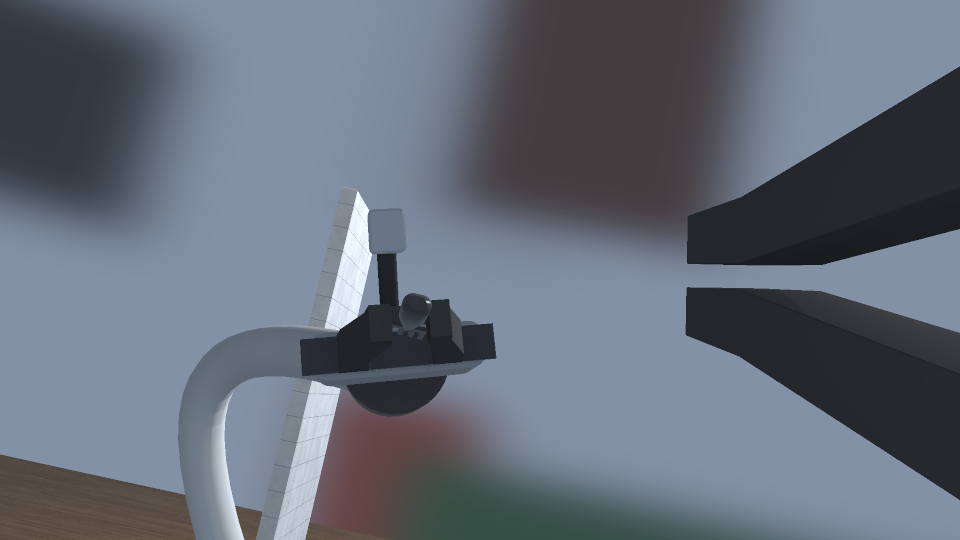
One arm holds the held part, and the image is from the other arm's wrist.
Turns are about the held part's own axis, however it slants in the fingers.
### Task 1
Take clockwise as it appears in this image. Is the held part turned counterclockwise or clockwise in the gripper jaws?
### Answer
clockwise
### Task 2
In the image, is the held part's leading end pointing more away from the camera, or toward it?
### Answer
toward
